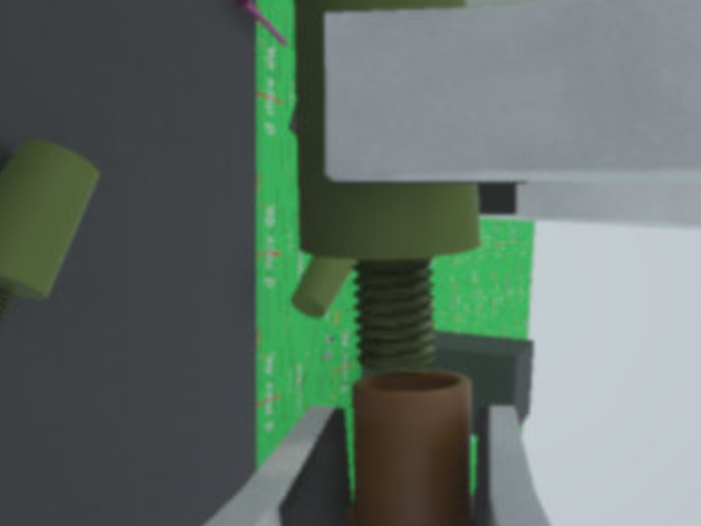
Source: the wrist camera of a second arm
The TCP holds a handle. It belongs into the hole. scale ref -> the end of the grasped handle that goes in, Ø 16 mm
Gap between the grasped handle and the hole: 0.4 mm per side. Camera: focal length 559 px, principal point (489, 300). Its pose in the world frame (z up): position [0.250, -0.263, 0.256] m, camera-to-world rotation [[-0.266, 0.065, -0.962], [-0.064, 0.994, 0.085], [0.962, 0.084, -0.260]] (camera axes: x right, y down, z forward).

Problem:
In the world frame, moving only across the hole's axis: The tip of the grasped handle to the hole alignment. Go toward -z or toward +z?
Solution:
+z

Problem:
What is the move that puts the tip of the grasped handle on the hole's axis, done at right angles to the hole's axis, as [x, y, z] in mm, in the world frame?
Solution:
[7.8, -0.4, 6.7]

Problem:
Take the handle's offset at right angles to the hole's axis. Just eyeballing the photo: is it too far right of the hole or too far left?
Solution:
It's too far left.

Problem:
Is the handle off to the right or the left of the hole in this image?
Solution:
The left

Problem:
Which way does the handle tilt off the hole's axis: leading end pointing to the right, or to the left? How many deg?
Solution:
Right, 1°

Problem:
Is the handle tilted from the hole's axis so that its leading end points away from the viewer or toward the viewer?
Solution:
Away

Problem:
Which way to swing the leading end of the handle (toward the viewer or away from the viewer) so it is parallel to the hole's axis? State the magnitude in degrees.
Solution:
Toward, 10°

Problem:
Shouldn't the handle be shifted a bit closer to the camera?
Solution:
Yes

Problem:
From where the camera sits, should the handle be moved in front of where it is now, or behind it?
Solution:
in front

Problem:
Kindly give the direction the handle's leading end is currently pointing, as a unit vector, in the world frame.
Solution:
[-0.16, 0.99, 0.02]

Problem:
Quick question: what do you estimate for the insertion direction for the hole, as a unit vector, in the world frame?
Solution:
[0.00, 1.00, 0.07]
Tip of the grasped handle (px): (396, 358)
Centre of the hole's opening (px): (412, 380)
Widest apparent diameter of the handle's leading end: 74 px
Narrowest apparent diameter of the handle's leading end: 24 px
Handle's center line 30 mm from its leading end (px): (390, 206)
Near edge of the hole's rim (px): (413, 391)
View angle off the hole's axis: 78°
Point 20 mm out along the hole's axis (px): (411, 271)
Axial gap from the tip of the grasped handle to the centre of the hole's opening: 0.0025 m
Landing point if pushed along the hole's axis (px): (396, 371)
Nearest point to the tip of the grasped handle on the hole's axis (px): (412, 367)
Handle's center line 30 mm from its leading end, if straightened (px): (395, 207)
